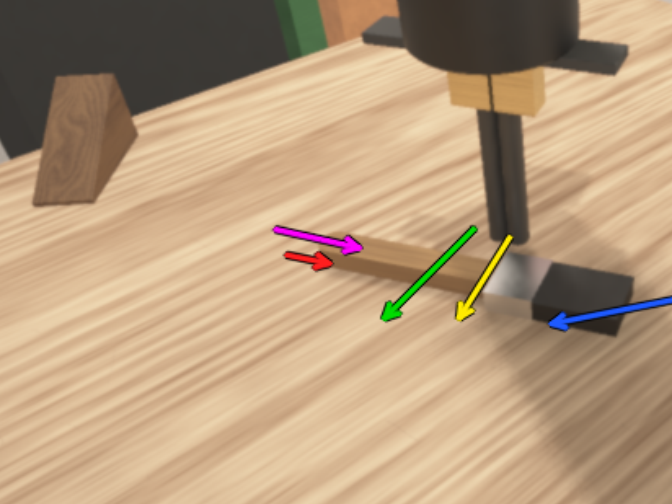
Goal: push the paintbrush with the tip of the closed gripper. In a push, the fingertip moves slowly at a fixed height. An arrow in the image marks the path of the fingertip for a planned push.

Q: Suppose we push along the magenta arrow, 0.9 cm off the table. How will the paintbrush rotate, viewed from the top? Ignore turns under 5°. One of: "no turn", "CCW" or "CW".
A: no turn
